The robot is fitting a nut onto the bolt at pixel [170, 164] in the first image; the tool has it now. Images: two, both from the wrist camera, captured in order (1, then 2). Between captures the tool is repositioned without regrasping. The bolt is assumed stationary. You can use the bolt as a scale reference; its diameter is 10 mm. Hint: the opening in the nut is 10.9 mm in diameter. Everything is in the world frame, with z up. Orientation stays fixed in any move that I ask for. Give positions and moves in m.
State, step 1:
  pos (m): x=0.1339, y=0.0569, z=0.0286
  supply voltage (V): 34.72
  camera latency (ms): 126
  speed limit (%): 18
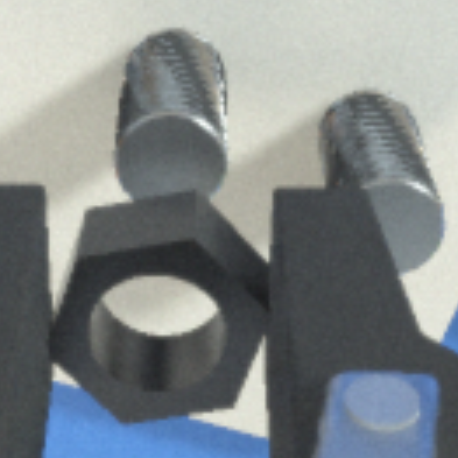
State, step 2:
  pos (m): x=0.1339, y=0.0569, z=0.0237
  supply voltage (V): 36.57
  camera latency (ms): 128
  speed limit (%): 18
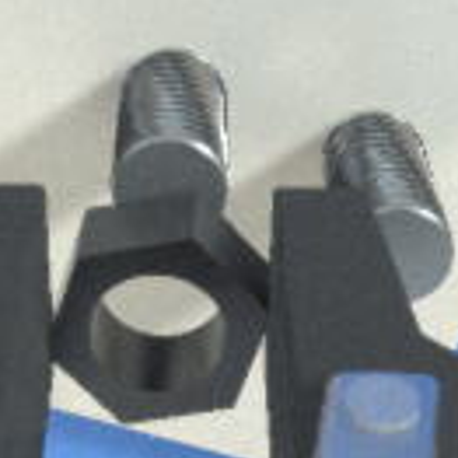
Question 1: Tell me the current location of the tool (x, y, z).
x=0.1339, y=0.0569, z=0.0237
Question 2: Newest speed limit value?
18%
